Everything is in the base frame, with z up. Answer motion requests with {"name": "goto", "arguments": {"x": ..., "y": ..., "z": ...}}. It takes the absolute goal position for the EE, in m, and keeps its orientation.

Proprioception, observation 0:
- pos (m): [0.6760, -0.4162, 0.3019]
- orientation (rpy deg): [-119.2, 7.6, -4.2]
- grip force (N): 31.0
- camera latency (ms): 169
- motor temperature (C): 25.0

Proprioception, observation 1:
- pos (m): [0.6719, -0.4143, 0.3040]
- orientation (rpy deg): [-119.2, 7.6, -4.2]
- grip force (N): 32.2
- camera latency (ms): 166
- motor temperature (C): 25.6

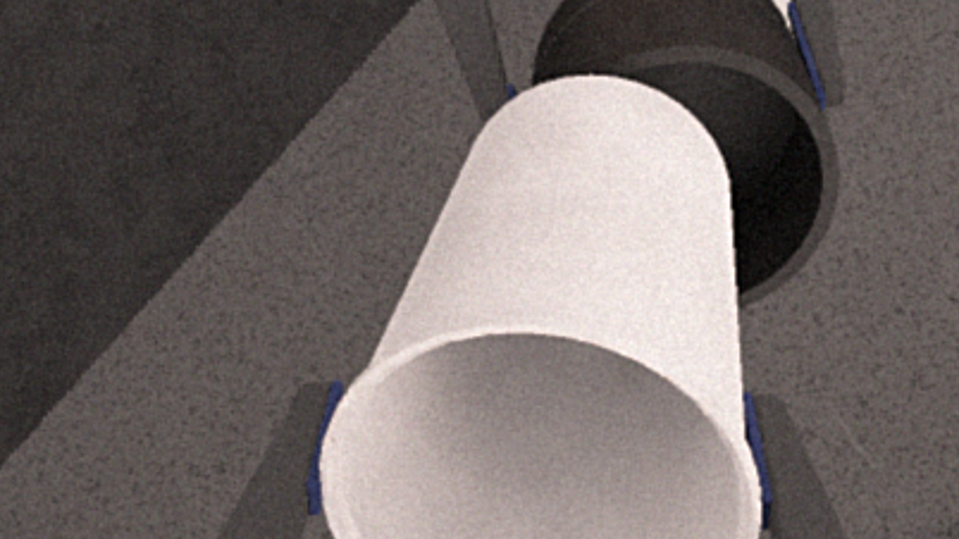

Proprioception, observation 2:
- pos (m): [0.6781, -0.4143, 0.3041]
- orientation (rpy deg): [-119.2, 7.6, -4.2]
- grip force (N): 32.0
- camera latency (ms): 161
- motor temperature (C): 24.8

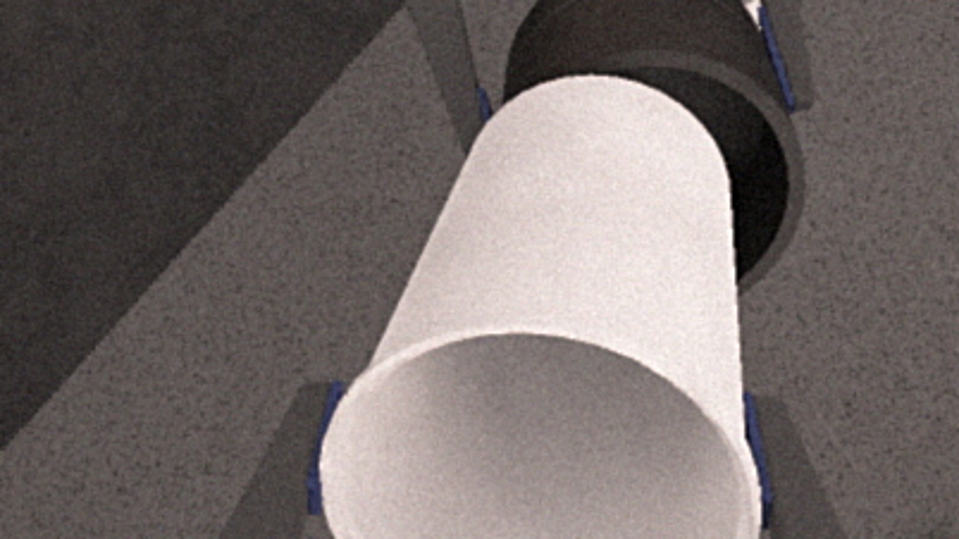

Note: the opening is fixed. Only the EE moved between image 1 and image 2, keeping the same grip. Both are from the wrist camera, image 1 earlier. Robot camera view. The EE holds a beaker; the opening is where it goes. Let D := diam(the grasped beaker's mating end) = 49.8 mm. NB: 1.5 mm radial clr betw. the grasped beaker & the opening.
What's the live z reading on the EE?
0.3041 m
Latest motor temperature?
24.8 C
